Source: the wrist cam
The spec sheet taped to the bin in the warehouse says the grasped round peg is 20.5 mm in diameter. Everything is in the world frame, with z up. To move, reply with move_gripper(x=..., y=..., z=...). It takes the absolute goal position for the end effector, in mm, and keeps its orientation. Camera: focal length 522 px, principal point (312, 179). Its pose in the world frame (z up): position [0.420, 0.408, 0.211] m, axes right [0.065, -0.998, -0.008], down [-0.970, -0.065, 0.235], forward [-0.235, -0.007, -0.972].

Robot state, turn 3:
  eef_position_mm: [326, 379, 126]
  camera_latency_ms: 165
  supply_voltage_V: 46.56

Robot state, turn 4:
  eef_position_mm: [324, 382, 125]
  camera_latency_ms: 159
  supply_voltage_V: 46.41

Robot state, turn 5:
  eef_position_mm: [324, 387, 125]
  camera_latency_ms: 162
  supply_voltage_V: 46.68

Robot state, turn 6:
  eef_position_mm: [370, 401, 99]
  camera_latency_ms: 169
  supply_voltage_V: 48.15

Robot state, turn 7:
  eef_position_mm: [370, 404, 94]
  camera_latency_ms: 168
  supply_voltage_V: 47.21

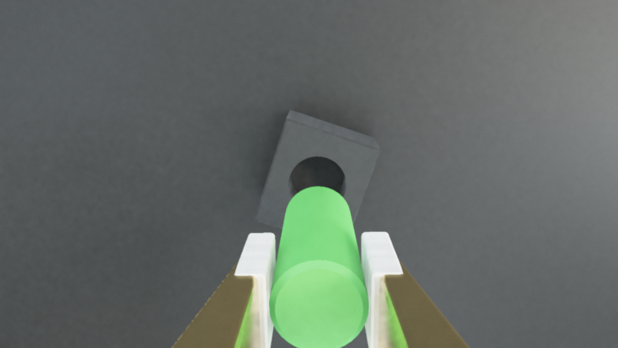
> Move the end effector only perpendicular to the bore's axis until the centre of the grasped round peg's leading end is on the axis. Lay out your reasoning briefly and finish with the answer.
Now at [370, 404, 94]
Move by [4, 0, 0]
x: 370 + 4 = 374
y: 404 + 0 = 404
z: 94 + 0 = 94
Final answer: move_gripper(x=374, y=404, z=94)
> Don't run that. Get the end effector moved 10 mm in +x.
move_gripper(x=380, y=404, z=94)
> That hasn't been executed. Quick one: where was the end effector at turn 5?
[324, 387, 125]
